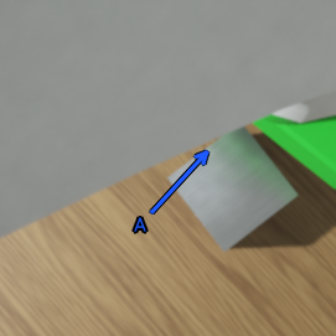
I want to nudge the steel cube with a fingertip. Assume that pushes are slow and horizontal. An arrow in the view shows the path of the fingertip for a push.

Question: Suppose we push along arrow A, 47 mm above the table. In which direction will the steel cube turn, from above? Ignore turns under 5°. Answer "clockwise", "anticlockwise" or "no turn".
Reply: clockwise
